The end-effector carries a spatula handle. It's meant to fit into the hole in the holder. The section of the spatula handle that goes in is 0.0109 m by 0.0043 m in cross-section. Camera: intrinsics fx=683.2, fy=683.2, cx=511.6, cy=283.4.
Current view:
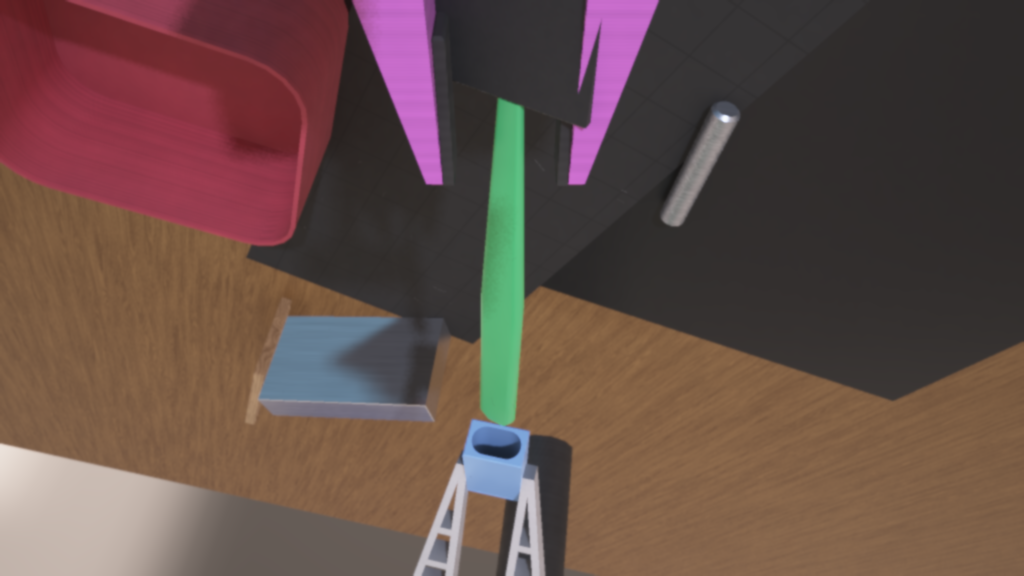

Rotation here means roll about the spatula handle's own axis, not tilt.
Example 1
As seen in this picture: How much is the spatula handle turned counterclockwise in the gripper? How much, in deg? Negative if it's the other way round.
-30
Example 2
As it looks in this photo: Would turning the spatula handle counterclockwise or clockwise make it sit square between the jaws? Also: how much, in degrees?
30° counterclockwise
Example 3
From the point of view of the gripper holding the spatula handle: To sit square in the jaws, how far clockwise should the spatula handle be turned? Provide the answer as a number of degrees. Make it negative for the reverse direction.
-30
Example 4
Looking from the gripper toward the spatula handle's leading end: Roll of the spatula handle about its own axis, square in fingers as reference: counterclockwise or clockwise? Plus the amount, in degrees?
30° clockwise
